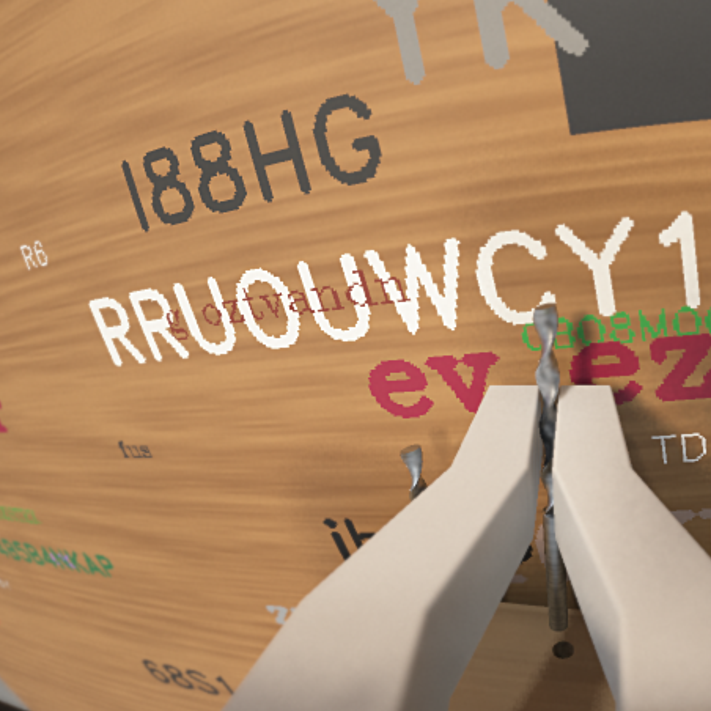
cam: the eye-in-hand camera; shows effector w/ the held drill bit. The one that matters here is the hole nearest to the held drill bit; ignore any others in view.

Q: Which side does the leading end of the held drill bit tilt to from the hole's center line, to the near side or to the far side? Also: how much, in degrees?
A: 3° to the near side
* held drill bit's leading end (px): (558, 625)
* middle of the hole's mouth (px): (563, 649)
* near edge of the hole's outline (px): (563, 658)
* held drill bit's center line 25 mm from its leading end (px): (553, 513)
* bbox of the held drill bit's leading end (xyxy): [549, 619, 568, 632]
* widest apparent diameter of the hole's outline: 22 px
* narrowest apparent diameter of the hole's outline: 17 px
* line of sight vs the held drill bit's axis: 41°
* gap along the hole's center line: 6.9 mm
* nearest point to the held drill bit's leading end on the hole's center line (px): (561, 626)
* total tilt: 3°
